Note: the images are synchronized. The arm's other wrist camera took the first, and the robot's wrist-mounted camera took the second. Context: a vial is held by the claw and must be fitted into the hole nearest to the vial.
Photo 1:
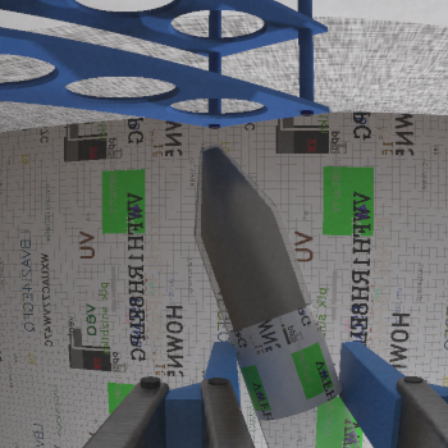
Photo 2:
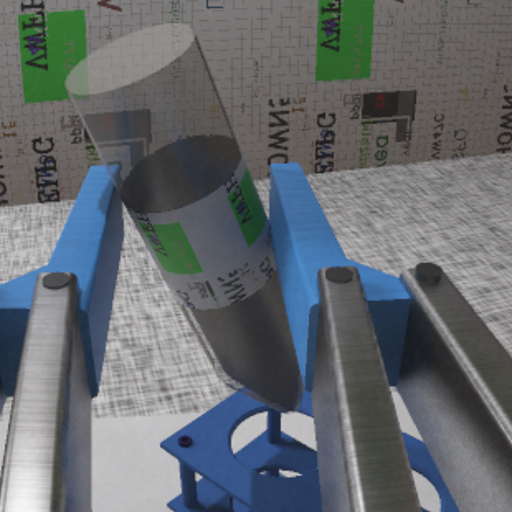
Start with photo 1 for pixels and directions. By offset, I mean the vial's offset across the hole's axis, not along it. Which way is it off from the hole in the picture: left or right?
Left

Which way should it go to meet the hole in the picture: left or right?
Right

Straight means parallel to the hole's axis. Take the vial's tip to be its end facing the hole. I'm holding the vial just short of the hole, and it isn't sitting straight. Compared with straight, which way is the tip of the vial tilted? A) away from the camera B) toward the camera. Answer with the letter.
A

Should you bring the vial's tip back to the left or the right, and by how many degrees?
The right, 19°

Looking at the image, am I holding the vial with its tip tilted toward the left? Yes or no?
Yes

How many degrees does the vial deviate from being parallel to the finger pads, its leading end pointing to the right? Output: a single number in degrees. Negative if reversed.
-20
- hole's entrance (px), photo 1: [217, 109]
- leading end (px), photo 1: [210, 148]
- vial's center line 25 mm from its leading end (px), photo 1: [235, 219]
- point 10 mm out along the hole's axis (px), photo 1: [217, 139]
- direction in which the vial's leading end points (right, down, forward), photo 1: [-0.33, -0.94, 0.02]
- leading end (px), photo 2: [289, 404]
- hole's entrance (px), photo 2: [281, 438]
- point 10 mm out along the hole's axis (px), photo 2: [282, 415]
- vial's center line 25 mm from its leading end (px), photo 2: [264, 352]
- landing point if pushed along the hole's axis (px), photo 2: [288, 435]
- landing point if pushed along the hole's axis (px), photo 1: [210, 110]

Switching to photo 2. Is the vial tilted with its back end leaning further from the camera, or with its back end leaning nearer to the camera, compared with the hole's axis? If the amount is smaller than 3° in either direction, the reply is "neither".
nearer

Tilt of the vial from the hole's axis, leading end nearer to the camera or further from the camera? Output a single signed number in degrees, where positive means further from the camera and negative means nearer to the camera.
+13
